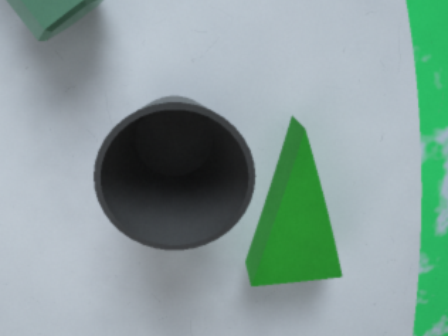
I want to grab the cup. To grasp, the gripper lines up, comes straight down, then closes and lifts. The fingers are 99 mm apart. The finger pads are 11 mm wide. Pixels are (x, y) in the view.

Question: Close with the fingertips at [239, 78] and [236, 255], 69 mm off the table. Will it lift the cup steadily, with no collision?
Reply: No.
